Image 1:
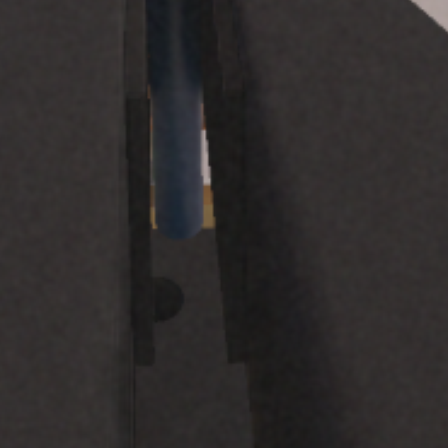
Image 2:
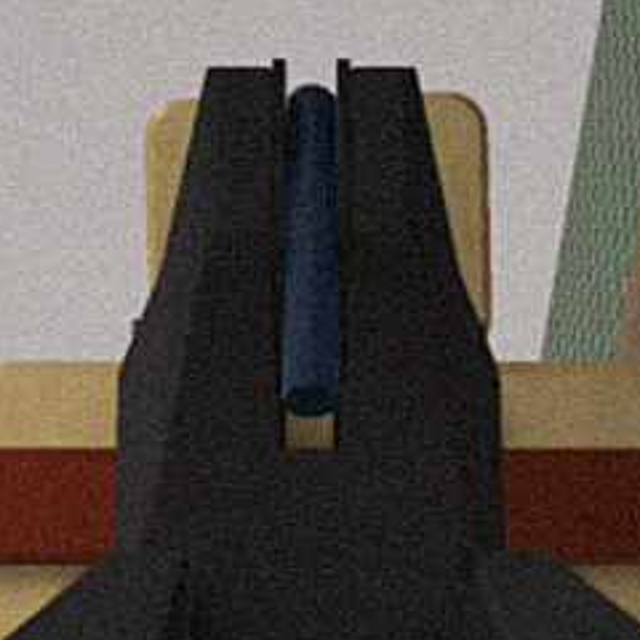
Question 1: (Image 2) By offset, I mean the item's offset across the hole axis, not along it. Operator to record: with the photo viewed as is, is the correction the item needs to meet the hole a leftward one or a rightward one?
Rightward
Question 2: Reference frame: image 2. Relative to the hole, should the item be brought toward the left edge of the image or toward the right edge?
It should be brought toward the right edge.
